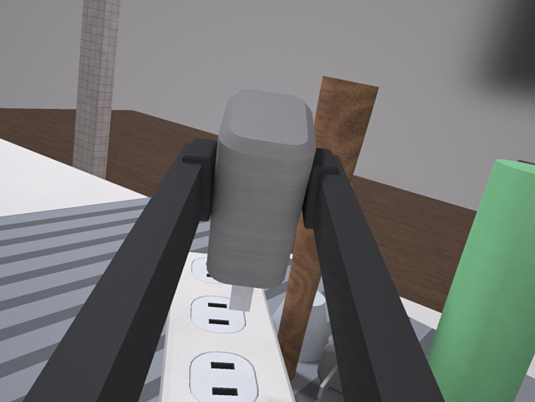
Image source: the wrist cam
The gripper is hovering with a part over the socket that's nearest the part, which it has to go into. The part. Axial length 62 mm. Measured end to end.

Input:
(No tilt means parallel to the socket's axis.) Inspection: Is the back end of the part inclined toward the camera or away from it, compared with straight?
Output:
The back end is inclined 19.6° toward the camera.
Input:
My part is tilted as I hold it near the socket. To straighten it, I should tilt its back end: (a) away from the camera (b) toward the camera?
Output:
a
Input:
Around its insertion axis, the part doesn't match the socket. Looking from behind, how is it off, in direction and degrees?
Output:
Clockwise by 7.5°
